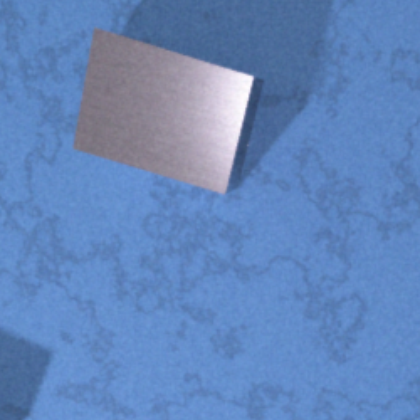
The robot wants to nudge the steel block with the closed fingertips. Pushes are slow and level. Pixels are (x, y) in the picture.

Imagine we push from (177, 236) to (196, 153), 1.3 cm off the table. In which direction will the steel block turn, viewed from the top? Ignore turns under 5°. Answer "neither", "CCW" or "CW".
CCW
